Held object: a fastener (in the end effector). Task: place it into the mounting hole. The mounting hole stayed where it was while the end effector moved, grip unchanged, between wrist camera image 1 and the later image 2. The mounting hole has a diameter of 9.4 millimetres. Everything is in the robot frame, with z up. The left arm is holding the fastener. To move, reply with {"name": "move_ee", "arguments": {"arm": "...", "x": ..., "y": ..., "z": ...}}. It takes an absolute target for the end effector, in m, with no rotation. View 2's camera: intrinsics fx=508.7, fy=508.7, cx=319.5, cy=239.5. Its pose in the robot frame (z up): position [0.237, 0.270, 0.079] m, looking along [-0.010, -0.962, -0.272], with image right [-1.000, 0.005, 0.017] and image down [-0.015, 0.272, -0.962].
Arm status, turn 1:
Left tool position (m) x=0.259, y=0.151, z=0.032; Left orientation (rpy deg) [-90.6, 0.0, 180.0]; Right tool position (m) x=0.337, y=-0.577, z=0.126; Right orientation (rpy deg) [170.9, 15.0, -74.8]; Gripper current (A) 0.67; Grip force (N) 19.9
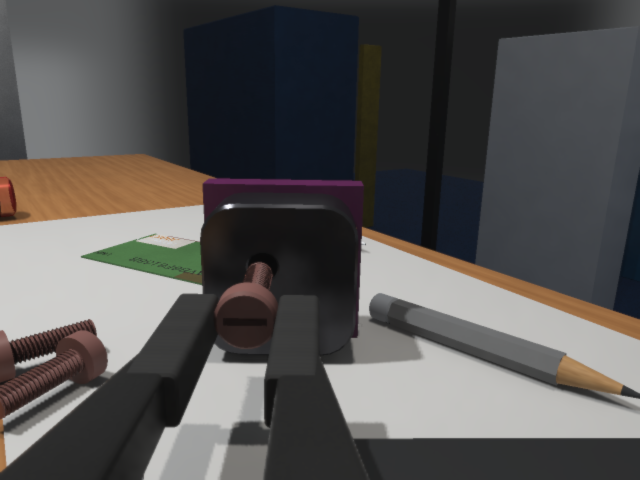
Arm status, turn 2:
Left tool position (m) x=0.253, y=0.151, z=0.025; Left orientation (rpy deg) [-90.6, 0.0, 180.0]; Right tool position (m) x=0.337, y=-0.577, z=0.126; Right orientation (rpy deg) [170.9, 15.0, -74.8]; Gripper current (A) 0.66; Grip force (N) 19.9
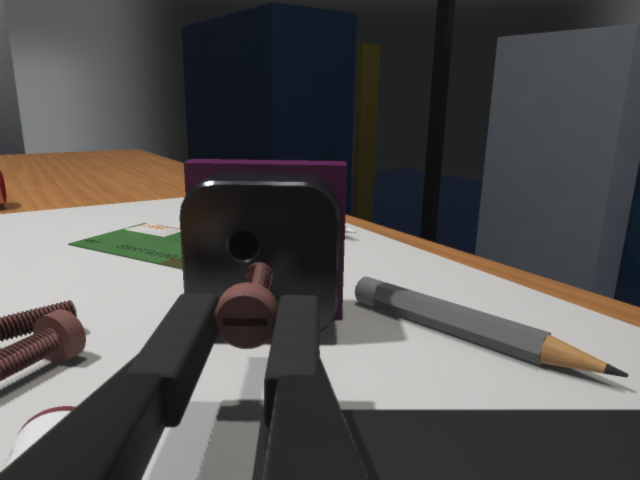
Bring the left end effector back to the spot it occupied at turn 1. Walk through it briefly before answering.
Now at x=0.253, y=0.151, z=0.025
Move by x=0.006, y=0.000, z=0.007
x: 0.253 + 0.006 = 0.259
y: 0.151 + 0.000 = 0.151
z: 0.025 + 0.007 = 0.032
So: {"name": "move_ee", "arguments": {"arm": "left", "x": 0.259, "y": 0.151, "z": 0.032}}
